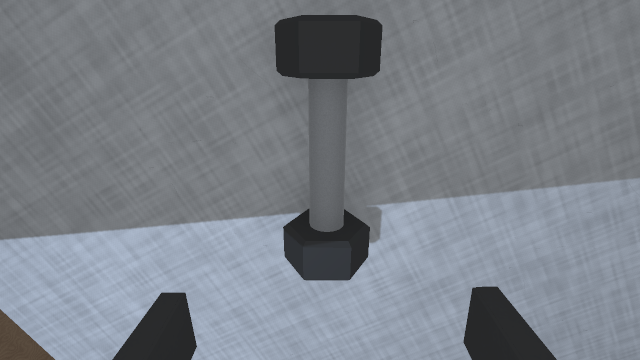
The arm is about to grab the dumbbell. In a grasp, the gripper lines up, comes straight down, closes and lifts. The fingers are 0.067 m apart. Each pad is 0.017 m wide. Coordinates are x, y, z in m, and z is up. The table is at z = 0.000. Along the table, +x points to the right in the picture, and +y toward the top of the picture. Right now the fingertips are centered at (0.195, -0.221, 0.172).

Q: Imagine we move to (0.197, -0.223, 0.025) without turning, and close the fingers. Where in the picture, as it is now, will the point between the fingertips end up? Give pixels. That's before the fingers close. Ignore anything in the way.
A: (327, 155)

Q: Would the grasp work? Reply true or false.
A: true
